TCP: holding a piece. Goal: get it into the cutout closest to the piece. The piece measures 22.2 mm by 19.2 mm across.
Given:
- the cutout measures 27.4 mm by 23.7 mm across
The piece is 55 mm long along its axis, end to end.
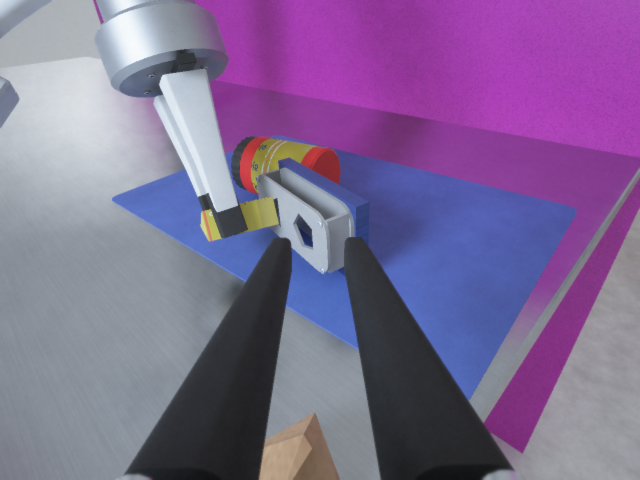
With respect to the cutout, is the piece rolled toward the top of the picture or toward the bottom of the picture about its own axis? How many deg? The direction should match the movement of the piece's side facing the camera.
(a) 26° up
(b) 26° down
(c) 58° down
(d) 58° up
a
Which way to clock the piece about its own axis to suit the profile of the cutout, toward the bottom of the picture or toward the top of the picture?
down
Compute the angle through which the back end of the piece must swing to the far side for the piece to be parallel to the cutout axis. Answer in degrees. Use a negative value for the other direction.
-1
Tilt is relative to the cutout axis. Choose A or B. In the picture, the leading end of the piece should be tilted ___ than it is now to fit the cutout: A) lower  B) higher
B
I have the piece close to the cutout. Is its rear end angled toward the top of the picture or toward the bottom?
Top
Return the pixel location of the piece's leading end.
[272, 210]
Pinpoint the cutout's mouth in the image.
[274, 209]
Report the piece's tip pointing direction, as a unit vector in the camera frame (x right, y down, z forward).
[0.87, -0.25, 0.43]
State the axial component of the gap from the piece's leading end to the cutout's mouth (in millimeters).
1.0
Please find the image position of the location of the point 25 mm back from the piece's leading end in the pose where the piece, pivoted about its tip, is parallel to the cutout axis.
[243, 220]
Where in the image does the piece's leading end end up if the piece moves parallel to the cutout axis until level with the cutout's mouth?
[274, 210]
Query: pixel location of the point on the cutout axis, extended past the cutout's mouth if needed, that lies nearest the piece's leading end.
[273, 210]
